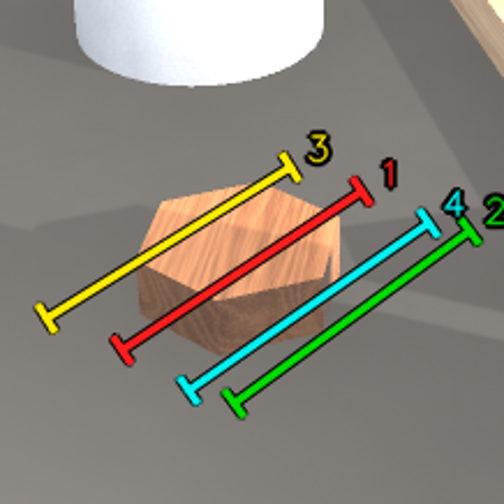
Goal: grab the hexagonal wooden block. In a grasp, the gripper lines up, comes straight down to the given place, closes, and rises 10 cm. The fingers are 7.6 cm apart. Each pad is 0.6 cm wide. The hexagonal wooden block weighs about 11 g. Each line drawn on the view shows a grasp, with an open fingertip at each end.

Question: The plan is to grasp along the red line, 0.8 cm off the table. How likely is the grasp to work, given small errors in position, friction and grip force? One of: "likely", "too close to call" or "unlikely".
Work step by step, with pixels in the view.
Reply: Open fingertips: (122, 350) and (361, 191)
Way in: clear.
The fingers overlap it by 0.6 cm from their tips.
Width at the pads: 3.8 cm
Once gripped, the pads press on it head-on.
Weight: about 11 g
Center of mass: (240, 265), 0.3 cm horizontally from the middle of where it's gripped
The pads can hold that.
Answer: likely
